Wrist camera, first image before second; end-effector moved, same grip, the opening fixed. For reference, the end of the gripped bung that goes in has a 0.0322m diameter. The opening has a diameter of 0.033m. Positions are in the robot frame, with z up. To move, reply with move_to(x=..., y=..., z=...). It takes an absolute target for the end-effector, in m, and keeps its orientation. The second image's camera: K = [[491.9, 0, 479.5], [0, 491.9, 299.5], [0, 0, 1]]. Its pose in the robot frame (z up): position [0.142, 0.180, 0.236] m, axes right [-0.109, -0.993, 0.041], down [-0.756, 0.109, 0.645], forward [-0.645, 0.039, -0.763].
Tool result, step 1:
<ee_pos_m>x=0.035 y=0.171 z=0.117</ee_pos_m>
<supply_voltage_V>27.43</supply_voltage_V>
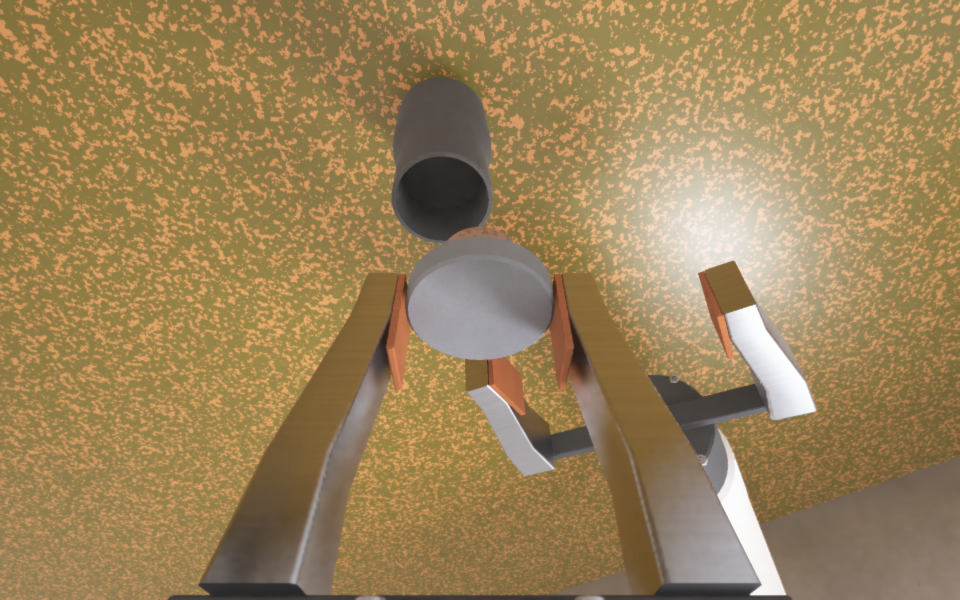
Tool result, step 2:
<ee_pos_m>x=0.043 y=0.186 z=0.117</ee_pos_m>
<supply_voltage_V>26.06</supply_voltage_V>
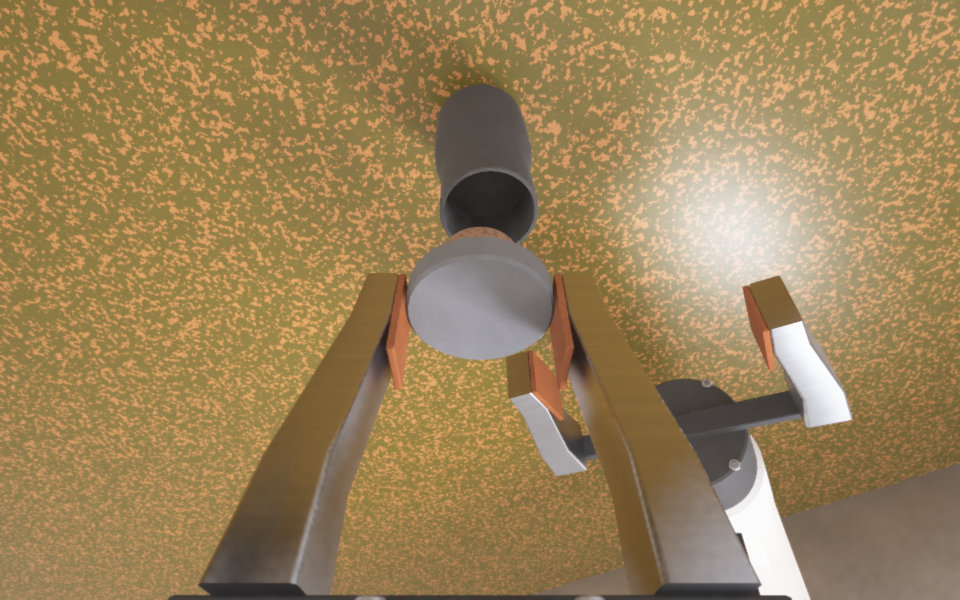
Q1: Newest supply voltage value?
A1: 26.06 V
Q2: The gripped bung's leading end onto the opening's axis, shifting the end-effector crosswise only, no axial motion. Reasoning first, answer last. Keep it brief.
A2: Now at x=0.043 y=0.186 z=0.117
Move by x=0.005 y=-0.005 z=0.000
x: 0.043 + 0.005 = 0.048
y: 0.186 - 0.005 = 0.181
z: 0.117 + 0.000 = 0.117
Answer: move_to(x=0.048, y=0.181, z=0.117)
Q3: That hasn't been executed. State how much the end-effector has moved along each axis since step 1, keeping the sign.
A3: x=0.008 y=0.015 z=0.000
